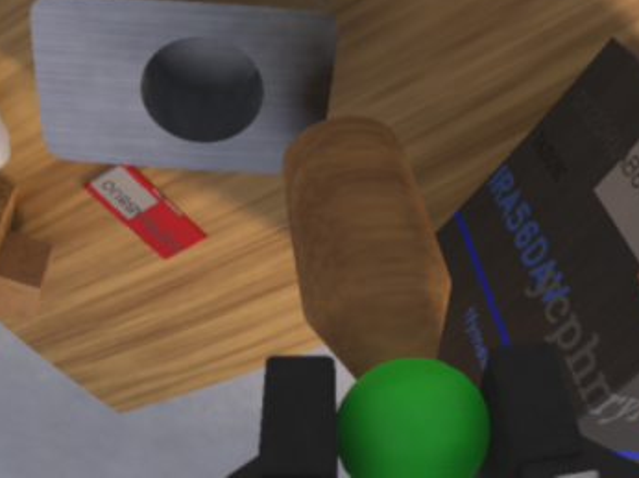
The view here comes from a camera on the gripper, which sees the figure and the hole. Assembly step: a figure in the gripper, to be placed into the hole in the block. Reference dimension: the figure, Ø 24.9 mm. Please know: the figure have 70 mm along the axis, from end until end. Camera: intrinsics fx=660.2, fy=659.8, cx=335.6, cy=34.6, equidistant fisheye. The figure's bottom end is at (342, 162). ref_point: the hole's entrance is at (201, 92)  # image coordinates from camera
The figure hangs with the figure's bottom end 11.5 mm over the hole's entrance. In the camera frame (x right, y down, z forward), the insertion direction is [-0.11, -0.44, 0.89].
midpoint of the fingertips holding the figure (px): (408, 393)
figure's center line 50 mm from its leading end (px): (398, 379)
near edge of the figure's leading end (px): (344, 116)
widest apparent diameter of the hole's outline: 123 px
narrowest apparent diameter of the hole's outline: 105 px
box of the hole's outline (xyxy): [140, 36, 263, 142]
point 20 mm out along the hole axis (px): (194, 149)
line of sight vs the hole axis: 31.5°
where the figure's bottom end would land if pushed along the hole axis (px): (335, 130)

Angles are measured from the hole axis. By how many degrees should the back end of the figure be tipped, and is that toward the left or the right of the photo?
3.1°, toward the left.

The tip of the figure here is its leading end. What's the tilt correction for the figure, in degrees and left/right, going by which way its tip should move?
3.1° right

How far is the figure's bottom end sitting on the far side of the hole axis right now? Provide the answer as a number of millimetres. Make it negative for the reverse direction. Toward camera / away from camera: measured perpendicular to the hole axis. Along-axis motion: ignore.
11

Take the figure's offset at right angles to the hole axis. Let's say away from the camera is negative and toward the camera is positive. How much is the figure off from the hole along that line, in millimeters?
-11 mm

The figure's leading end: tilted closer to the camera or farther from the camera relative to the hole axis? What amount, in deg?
closer, 5.4°

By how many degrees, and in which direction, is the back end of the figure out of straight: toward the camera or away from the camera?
5.4°, away from the camera
